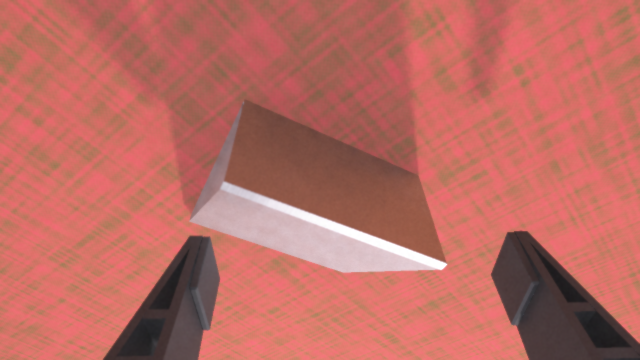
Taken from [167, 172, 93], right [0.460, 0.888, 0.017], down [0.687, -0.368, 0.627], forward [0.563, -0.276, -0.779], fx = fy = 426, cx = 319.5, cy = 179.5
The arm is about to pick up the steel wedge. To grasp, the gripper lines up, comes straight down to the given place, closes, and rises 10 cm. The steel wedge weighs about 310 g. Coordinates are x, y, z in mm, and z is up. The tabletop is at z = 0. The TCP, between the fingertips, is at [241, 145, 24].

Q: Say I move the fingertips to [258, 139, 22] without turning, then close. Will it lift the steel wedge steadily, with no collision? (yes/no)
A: no

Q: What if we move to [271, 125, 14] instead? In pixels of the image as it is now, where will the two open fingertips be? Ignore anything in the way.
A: [227, 308] and [446, 305]

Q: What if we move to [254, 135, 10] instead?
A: [223, 255] and [456, 252]
